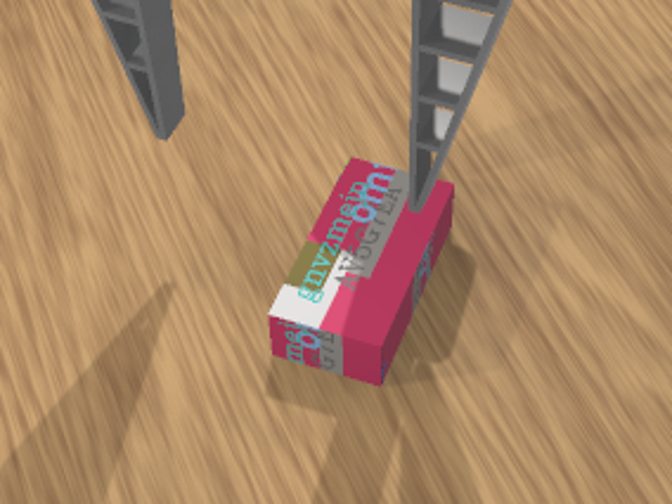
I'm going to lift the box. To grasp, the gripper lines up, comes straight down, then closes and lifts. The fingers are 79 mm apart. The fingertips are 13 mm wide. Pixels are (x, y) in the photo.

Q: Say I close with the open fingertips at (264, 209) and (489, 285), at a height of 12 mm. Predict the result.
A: It's held firmly, and lifts cleanly.
